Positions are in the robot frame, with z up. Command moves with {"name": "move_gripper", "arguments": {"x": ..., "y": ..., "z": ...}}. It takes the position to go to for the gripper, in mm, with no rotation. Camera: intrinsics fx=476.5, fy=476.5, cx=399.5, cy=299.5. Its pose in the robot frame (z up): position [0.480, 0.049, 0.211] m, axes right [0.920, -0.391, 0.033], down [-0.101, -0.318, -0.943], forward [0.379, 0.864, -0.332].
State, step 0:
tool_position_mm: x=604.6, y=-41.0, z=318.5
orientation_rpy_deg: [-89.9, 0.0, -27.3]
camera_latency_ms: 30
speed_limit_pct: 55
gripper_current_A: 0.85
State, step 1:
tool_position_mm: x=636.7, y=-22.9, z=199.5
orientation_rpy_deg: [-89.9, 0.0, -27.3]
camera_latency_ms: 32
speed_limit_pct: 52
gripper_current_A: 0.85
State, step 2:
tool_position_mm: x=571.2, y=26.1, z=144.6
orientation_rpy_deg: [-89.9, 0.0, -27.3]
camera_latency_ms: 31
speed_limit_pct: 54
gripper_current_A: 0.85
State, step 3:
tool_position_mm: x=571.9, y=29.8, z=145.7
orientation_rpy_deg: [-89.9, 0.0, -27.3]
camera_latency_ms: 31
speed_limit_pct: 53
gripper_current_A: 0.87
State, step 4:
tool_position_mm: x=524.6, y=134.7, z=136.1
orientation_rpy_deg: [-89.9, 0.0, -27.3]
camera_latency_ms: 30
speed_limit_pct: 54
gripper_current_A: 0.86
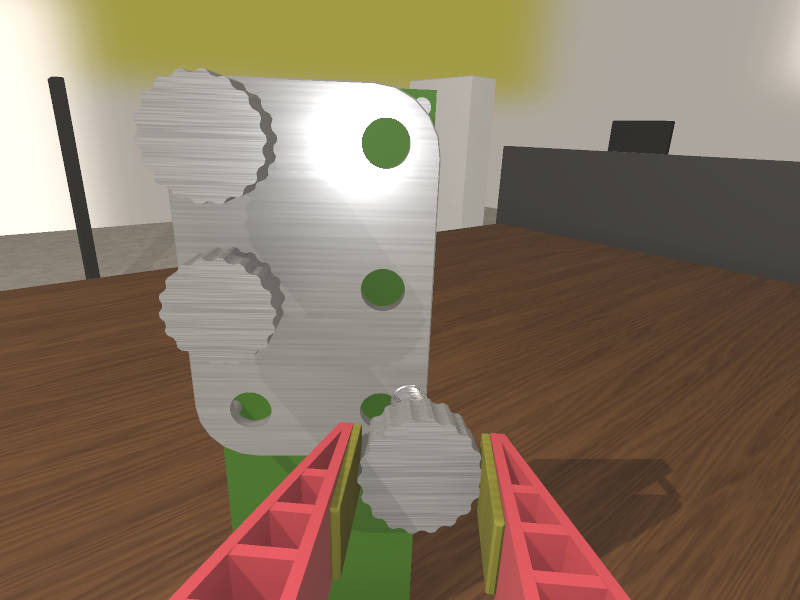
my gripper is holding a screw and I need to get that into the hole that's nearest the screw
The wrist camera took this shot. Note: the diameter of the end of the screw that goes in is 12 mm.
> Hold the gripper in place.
{"name": "move_gripper", "arguments": {"x": 524.6, "y": 134.7, "z": 136.1}}
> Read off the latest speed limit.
54%
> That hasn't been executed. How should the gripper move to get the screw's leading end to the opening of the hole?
{"name": "move_gripper", "arguments": {"x": 517.4, "y": 140.9, "z": 130.6}}
